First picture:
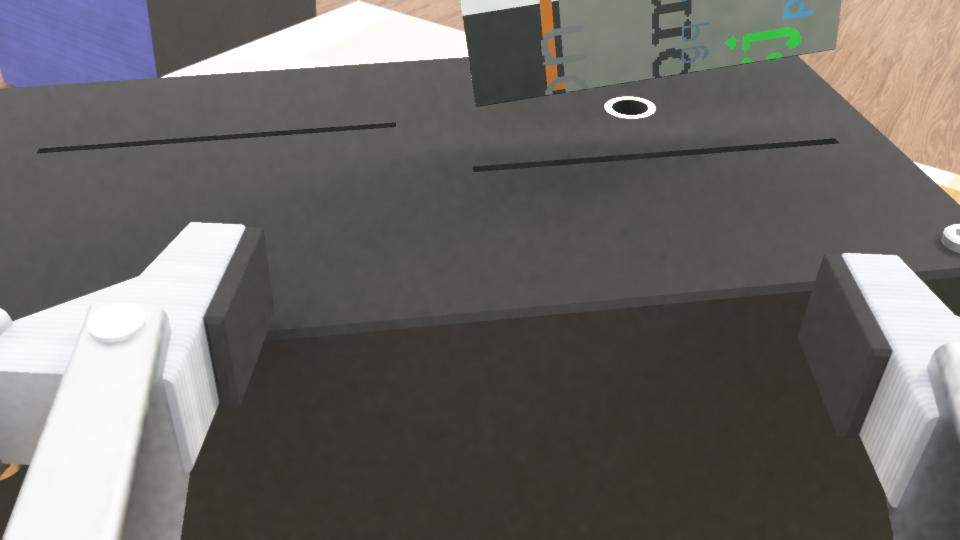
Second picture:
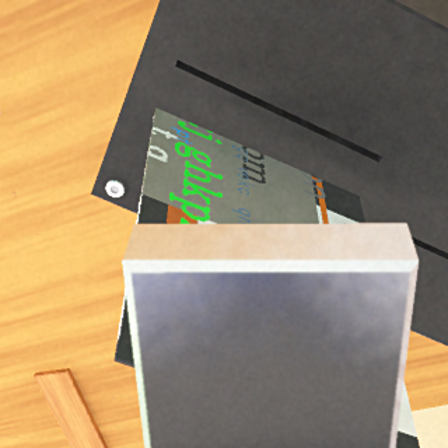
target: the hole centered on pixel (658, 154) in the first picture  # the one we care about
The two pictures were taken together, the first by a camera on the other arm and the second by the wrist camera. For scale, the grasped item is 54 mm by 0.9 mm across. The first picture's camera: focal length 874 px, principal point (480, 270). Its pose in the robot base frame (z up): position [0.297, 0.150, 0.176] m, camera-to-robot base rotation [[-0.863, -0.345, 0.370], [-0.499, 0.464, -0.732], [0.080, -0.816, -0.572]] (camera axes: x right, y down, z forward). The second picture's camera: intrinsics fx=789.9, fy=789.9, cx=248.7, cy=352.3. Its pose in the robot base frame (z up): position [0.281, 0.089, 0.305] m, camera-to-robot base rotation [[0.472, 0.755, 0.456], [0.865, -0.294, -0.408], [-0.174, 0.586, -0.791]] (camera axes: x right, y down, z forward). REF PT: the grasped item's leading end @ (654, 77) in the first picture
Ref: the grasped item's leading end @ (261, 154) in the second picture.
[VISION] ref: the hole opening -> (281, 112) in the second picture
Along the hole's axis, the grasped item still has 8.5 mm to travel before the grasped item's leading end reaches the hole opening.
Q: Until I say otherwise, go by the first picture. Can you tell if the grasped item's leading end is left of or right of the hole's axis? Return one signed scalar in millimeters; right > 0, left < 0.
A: -1.7
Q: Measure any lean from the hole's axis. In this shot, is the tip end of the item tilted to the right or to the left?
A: It's tilted to the right.
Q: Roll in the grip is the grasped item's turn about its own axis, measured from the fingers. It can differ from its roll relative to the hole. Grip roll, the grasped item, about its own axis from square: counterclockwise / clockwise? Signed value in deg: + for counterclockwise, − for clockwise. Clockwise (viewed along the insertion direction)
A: -26.3
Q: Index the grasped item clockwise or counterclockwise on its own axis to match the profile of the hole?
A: counterclockwise
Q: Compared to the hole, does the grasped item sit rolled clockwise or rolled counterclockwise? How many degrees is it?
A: clockwise, 1.6 deg
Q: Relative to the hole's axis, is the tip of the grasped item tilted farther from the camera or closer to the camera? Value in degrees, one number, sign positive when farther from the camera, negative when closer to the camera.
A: 2.1
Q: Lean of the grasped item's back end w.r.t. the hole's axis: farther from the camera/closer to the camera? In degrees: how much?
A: closer, 2.1 deg
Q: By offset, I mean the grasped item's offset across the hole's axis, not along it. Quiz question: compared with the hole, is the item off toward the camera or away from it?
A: Away from it
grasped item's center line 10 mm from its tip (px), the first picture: (654, 12)
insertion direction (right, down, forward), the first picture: [0.02, 0.81, 0.58]
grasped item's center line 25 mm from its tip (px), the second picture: (264, 209)
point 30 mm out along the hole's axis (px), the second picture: (274, 168)
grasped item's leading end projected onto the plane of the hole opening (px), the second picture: (263, 140)
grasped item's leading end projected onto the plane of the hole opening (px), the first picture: (649, 129)
